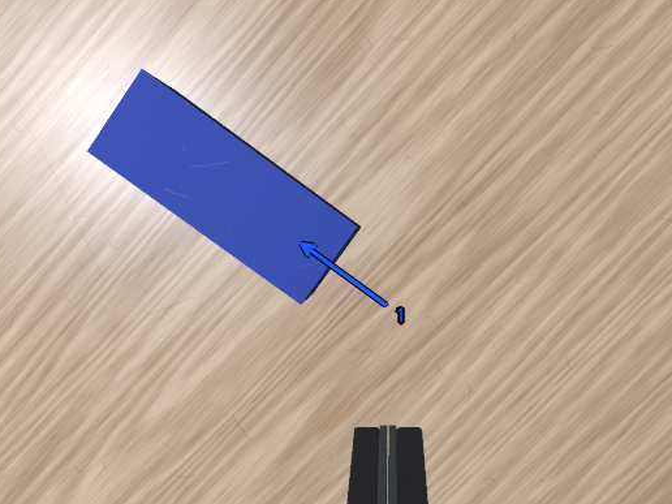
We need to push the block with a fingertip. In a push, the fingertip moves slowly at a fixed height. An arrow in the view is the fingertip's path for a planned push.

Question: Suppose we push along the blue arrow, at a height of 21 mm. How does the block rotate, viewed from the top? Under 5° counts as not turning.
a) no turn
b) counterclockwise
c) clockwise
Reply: a

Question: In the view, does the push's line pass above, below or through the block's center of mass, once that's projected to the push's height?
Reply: Through it

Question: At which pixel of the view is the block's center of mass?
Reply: (235, 192)

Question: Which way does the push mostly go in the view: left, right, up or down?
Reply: left

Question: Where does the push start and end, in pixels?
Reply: From (385, 304) to (302, 244)
